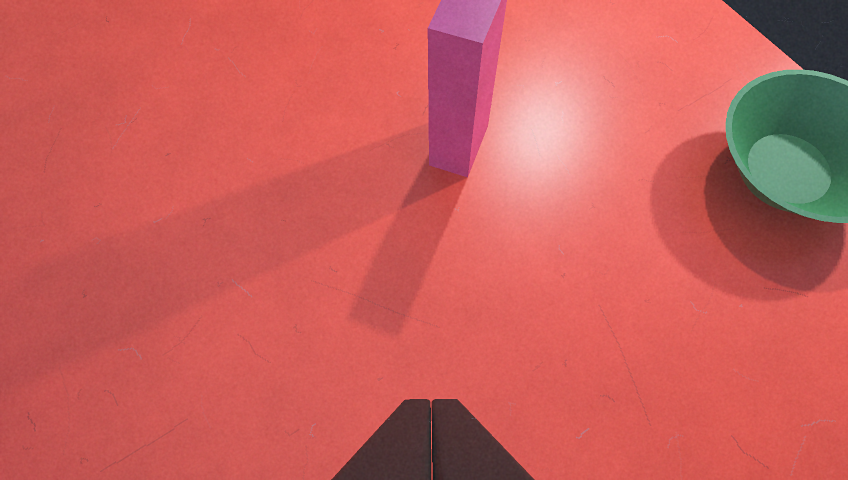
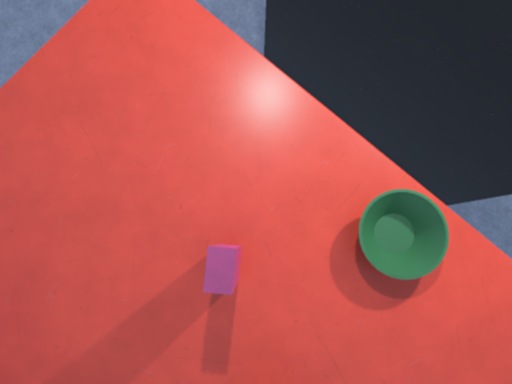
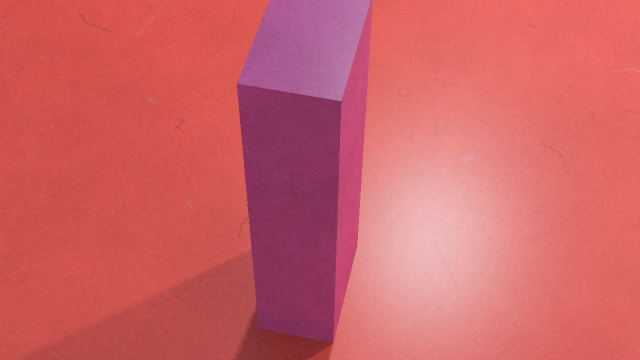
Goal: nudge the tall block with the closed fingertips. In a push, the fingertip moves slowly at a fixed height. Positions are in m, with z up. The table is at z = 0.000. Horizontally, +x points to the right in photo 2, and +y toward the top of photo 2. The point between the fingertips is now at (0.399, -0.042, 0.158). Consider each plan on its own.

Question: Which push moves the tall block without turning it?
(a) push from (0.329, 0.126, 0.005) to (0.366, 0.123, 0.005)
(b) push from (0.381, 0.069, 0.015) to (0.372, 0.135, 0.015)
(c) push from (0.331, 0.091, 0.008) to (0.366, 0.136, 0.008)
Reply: (c)
